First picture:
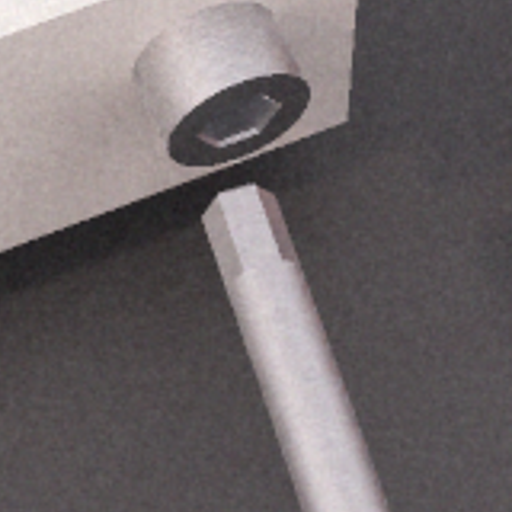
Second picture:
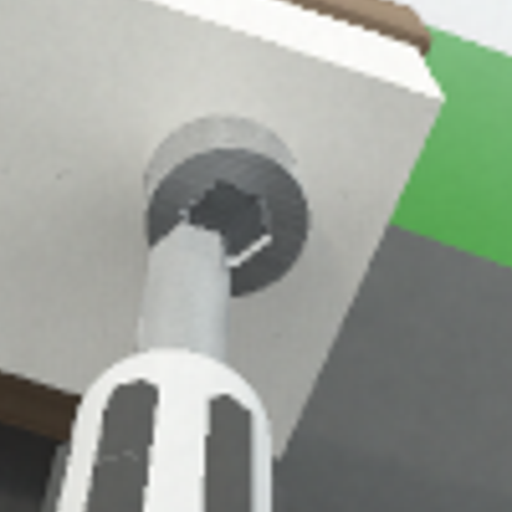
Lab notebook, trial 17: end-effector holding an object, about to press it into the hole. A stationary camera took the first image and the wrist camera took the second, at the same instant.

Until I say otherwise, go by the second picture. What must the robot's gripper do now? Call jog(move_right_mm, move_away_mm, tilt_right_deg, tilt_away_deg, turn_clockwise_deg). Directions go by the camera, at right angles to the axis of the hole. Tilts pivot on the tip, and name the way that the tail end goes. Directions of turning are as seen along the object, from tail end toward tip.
jog(4.1, 0.3, 4, 6, 3)
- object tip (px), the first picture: (236, 202)
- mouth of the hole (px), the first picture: (239, 121)
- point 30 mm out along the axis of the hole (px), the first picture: (357, 360)
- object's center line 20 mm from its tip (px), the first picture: (295, 366)
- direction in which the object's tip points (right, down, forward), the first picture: [-0.26, -0.74, 0.62]
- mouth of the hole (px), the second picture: (227, 224)
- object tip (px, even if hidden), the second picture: (191, 258)
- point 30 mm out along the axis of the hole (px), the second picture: (250, 358)
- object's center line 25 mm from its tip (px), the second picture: (180, 354)
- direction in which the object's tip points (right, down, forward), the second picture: [0.12, -0.30, 0.95]
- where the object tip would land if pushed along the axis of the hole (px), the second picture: (187, 227)
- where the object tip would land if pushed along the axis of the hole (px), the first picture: (207, 140)
